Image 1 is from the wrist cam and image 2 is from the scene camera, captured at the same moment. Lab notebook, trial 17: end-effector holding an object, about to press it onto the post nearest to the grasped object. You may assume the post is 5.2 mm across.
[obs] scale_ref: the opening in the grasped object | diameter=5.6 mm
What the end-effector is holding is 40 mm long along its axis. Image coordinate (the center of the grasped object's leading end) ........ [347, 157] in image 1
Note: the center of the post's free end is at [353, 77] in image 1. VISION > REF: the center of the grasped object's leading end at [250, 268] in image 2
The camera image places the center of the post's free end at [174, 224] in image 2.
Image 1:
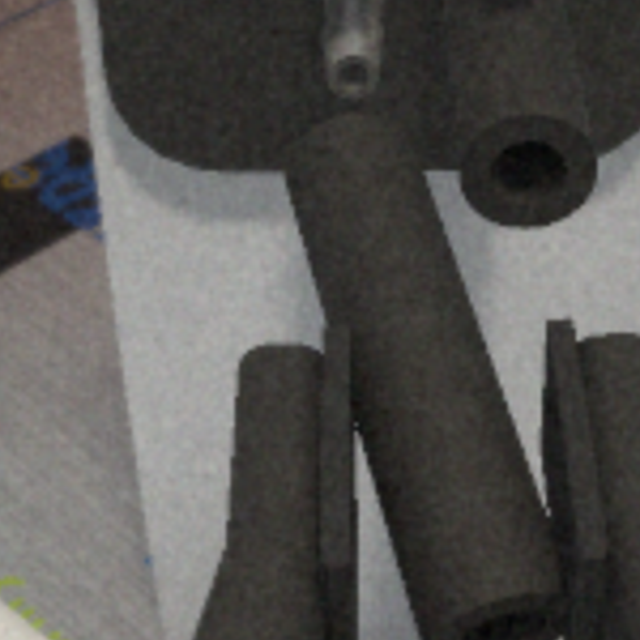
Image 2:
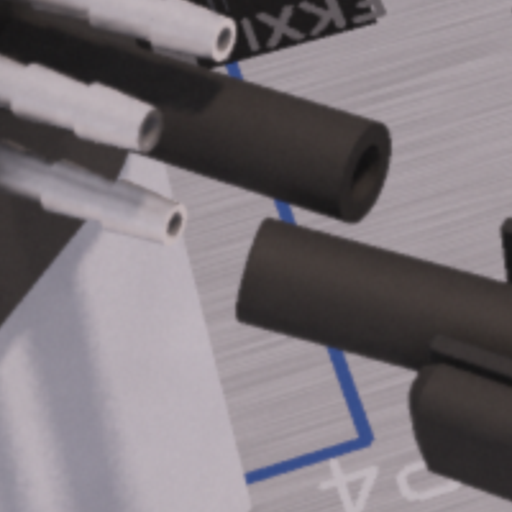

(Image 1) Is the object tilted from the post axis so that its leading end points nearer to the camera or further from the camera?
nearer

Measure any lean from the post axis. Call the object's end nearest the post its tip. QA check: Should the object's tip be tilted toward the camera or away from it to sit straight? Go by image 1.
The tip should be tilted 14° away from the camera.

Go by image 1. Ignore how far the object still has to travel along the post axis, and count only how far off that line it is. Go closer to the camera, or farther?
Closer.

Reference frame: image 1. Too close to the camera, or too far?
Too far.
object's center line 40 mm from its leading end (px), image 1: [501, 628]
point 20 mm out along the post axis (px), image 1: [352, 229]
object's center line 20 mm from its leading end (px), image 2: [460, 326]
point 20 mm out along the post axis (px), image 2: [363, 288]
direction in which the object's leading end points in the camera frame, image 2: [-0.96, -0.26, 0.03]
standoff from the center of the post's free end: 8 mm
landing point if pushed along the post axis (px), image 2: [176, 243]
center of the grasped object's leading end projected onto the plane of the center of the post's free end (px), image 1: [348, 100]

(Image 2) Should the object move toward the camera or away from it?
toward

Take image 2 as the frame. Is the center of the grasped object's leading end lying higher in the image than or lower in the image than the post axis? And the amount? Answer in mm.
lower, 2 mm

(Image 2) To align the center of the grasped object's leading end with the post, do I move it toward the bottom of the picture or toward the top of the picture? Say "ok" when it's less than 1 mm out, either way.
up
